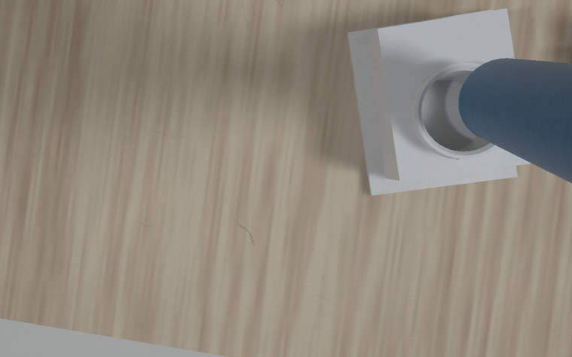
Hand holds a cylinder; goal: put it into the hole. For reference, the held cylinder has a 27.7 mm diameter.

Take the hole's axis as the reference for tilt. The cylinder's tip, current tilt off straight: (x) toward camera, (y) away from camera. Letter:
y

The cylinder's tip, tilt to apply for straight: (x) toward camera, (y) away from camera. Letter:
x

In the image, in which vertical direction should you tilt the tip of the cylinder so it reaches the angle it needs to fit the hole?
Down

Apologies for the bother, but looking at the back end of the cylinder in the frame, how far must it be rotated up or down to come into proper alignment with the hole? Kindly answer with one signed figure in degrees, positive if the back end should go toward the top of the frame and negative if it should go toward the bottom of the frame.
+11°

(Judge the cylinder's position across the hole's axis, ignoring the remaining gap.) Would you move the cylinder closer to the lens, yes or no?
Yes
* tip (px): (502, 100)
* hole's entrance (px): (464, 110)
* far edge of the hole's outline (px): (506, 99)
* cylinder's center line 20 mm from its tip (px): (526, 107)
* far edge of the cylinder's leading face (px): (546, 89)
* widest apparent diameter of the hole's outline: 85 px
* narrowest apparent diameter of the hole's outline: 81 px
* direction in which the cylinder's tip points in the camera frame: [0.12, -0.19, 0.97]
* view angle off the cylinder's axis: 20°
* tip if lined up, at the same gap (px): (485, 104)
